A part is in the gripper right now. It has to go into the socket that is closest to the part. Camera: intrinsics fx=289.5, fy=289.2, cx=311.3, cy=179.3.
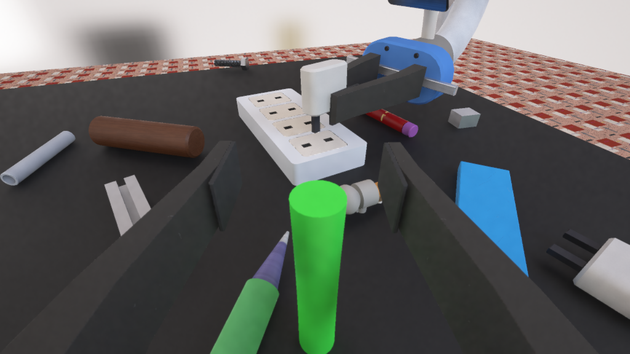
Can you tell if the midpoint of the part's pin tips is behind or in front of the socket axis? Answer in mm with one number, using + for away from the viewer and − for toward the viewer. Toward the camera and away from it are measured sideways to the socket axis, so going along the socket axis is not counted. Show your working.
Leading end at (324, 128), socket at (317, 142)
Gap along the axis ≈ 11.0 mm
Pushed straight in, it lands at (324, 139)
Its miss has a component of 3.3 px away from the viewer
Scale that way ≈ 0.54 px/mm
Offset = 3.3 / 0.54 = 6.1 mm
=> 6.1

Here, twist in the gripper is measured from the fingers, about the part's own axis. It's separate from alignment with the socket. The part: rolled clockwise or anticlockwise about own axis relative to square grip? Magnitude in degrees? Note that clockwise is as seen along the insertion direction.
0 degrees

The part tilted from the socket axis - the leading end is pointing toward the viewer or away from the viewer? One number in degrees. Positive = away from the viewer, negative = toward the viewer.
-3

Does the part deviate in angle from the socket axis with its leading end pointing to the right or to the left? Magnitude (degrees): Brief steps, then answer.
Leading end at (324, 128)
50 mm back along its center line: (324, 68)
If it were straight, that would be at (326, 69)
The difference has a component of 1.6 px to the left
At about 1.28 px/mm, that's 1.6 / 1.28 = 1.2 mm
Its tail end leans asin(1.2 / 50) = 1° that way, so its leading end points to the right
=> 1 degree right

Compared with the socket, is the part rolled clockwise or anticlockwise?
anticlockwise

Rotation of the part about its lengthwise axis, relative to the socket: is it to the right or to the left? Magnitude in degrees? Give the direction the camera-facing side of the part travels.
17 degrees right

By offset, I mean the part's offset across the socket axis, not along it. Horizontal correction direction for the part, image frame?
left

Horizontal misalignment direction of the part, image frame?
right

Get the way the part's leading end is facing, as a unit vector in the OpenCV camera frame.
[0.03, 0.84, 0.55]

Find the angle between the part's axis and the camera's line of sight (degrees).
67

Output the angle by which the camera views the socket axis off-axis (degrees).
61
